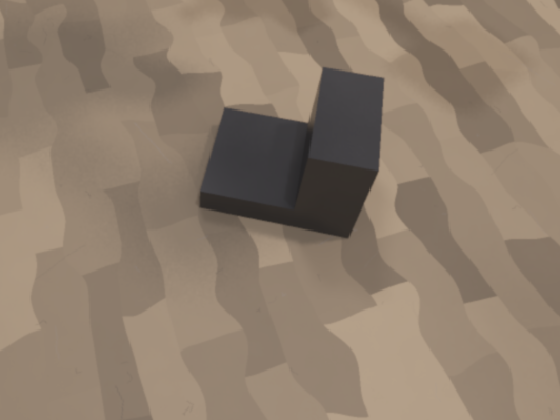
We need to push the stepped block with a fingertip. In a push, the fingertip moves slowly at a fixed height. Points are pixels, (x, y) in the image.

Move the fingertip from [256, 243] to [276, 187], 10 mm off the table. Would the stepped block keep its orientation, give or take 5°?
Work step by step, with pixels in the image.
In the image, it goes mostly up.
The center of mass is at [310, 156]. Projected to the push's height, it's at [307, 169].
The push's line passes left of the center of mass.
Pushing up, left of the center of mass, turns it clockwise.
Answer: No.
